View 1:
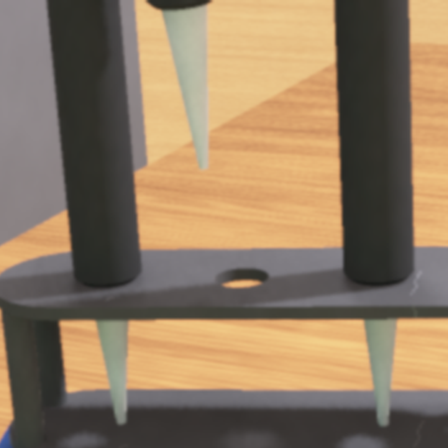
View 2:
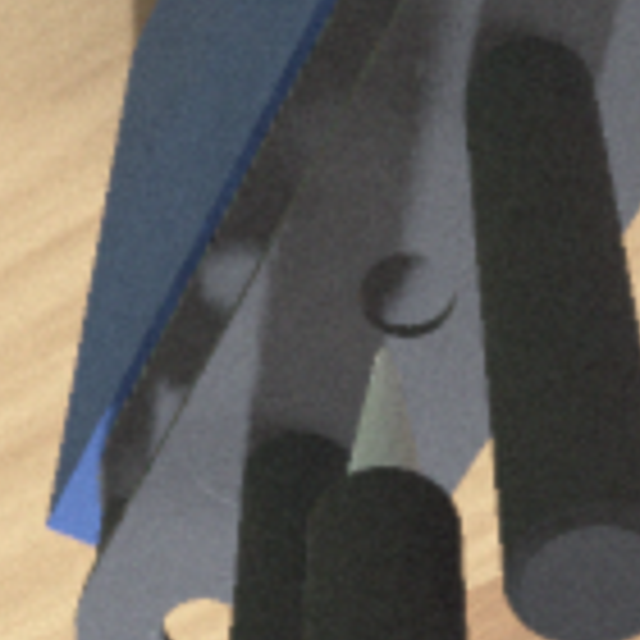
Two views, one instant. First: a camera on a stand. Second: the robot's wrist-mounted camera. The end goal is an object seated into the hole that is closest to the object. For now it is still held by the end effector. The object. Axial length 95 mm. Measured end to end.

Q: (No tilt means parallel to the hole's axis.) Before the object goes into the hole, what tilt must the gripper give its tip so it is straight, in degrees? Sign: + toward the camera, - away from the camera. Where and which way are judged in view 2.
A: +3°
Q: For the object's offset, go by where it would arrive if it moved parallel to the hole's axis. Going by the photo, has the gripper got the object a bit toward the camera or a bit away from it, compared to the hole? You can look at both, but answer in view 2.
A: A bit toward the camera, 5.9 mm.
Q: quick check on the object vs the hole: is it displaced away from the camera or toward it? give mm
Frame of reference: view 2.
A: toward the camera, 5.9 mm
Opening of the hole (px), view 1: (241, 277)
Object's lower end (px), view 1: (203, 168)
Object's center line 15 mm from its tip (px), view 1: (192, 73)
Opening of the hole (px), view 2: (407, 296)
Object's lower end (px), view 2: (385, 355)
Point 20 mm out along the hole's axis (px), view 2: (411, 417)
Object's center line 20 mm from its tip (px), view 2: (385, 483)
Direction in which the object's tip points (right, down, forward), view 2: [0.00, -0.59, 0.81]
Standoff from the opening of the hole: 19.7 mm
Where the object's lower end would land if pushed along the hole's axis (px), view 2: (383, 238)
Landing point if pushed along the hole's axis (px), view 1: (211, 287)
